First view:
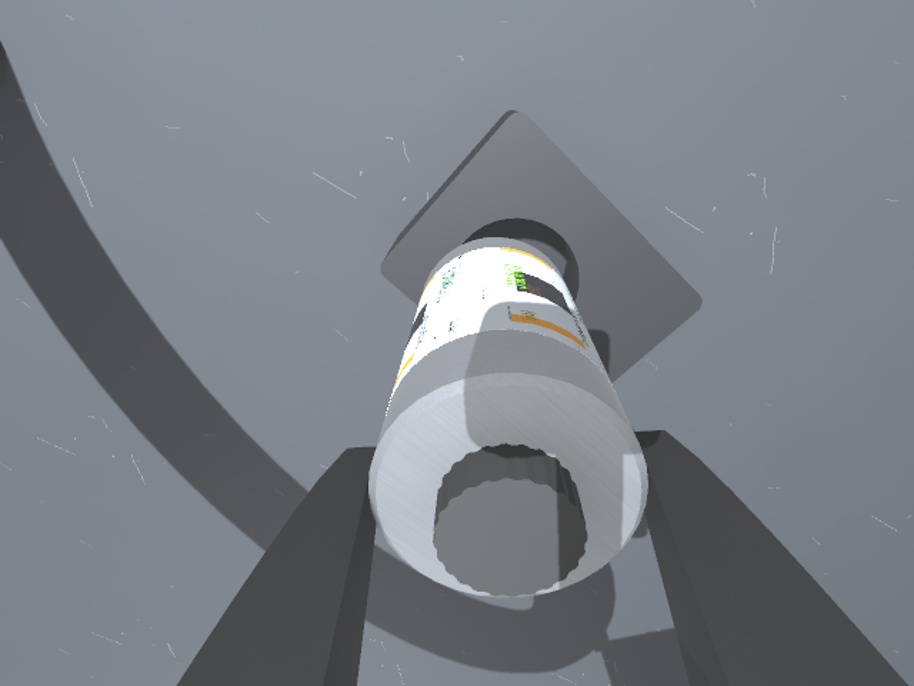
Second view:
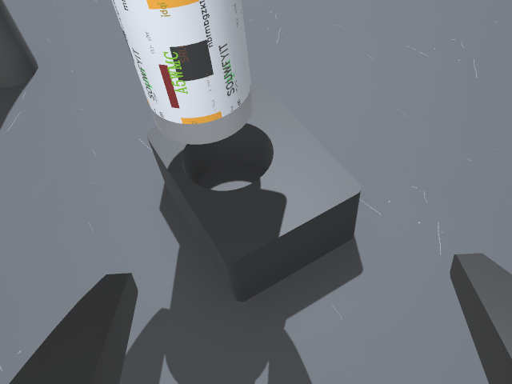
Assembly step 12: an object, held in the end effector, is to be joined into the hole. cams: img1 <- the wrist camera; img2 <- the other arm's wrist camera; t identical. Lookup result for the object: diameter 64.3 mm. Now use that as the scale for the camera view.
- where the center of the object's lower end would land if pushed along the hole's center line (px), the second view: x=213, y=150
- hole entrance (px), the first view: x=513, y=283
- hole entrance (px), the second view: x=227, y=154
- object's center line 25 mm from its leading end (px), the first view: x=495, y=331
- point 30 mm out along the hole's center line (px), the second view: x=221, y=123
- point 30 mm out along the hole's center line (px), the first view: x=517, y=304
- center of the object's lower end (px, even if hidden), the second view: x=204, y=110
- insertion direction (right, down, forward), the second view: [0.09, 0.60, 0.79]
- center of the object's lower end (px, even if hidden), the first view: x=494, y=309
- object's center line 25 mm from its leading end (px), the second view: x=197, y=79
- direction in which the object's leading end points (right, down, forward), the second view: [0.09, 0.60, 0.79]
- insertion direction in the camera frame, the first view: [0.03, -0.42, 0.91]
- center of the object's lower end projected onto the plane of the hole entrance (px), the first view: x=492, y=282
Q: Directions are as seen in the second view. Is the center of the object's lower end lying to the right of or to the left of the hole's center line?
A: left
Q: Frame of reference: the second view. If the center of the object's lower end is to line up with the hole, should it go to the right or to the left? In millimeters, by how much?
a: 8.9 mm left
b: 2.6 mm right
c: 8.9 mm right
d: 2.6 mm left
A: c
